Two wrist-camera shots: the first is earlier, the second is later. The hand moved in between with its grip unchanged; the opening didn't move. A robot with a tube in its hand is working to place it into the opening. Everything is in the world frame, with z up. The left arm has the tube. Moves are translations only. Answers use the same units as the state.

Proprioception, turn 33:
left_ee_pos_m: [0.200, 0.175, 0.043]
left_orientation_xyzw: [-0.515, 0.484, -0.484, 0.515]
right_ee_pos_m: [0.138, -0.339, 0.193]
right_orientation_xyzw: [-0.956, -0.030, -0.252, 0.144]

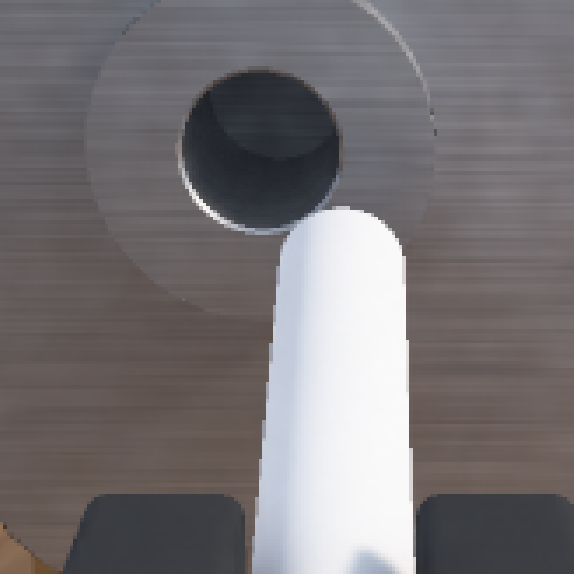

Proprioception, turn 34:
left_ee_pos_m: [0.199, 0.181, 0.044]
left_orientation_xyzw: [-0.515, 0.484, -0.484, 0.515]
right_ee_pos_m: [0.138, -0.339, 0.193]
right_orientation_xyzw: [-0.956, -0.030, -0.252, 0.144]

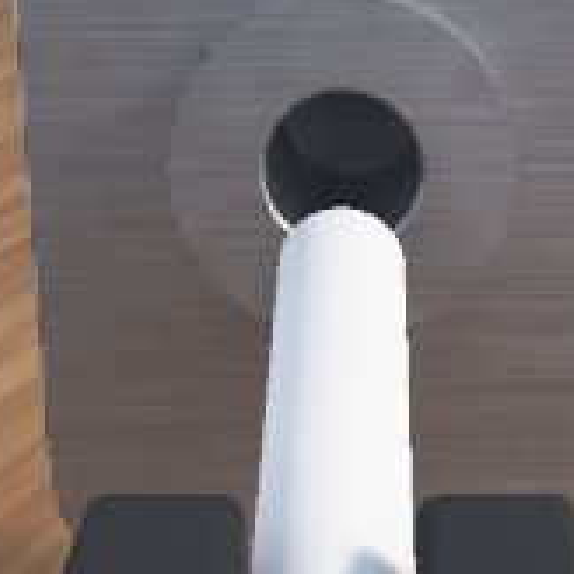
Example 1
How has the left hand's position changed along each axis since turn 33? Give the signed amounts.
[-0.001, 0.006, 0.001]

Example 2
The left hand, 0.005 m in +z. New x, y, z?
[0.199, 0.181, 0.049]
